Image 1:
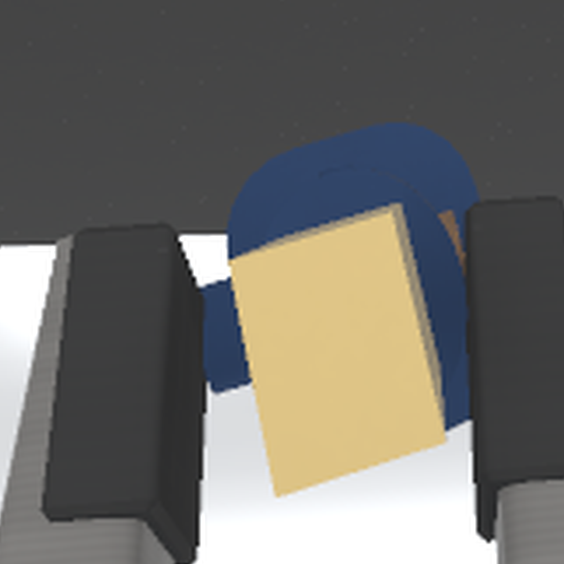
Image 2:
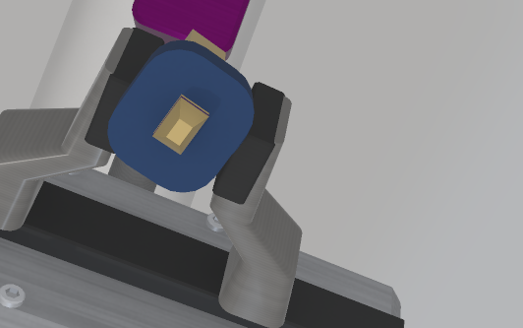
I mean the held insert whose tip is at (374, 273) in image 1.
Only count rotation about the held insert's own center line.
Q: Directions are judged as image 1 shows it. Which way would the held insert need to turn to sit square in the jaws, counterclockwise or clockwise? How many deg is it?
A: clockwise, 12°
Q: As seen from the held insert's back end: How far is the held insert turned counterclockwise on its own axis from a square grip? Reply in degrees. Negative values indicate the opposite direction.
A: 12
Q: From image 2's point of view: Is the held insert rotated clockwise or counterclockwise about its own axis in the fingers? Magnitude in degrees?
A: clockwise, 12°
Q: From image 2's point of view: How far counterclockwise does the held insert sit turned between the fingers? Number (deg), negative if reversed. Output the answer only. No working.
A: -12
